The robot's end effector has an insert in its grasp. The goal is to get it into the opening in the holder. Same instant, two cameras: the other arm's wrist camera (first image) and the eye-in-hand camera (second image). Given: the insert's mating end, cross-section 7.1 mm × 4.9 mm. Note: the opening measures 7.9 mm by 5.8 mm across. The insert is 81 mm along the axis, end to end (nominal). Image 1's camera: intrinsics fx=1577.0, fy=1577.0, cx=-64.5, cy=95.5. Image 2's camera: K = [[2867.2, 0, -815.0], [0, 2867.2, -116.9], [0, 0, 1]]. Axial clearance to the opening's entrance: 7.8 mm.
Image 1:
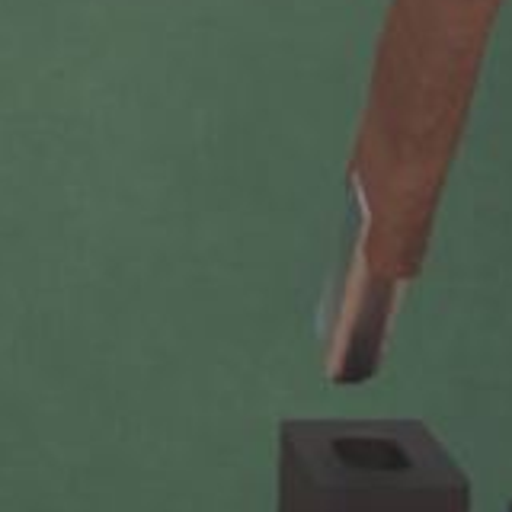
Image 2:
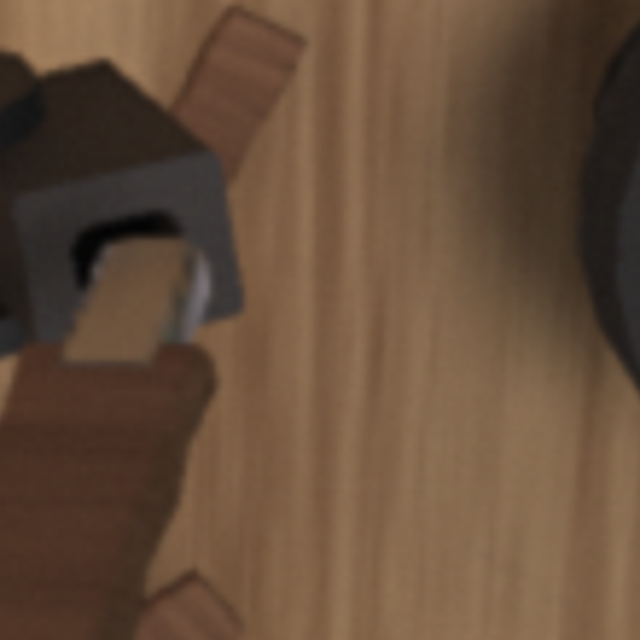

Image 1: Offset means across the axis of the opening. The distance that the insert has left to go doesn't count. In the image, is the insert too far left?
Yes
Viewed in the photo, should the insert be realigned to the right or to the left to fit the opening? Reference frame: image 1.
Right
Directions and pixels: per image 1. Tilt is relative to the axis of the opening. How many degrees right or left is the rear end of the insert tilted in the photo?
9° right.
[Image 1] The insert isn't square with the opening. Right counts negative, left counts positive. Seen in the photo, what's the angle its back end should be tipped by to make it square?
9°
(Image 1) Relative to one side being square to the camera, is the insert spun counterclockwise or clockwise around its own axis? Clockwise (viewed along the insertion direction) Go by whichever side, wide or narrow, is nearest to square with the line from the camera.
counterclockwise
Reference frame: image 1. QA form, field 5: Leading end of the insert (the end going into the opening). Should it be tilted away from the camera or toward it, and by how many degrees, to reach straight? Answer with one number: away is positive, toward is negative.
-27°
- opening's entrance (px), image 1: [371, 450]
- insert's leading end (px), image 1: [342, 365]
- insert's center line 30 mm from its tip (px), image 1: [416, 95]
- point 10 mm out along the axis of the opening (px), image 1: [376, 341]
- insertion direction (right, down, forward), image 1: [0.00, 0.99, 0.17]
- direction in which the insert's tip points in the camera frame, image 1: [-0.03, 0.78, 0.62]
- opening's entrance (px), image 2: [130, 256]
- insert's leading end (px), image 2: [161, 257]
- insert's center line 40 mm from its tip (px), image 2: [42, 561]
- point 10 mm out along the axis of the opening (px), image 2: [177, 306]
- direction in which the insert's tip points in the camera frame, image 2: [0.45, -0.33, 0.83]
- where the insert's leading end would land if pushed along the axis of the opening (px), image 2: [124, 219]
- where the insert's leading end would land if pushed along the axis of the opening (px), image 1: [338, 450]
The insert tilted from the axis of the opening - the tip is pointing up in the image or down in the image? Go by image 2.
up
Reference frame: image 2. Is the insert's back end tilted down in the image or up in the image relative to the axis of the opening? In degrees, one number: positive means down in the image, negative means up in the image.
8
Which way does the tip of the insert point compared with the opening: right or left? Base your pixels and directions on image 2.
Right
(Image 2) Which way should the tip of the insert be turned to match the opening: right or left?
Left
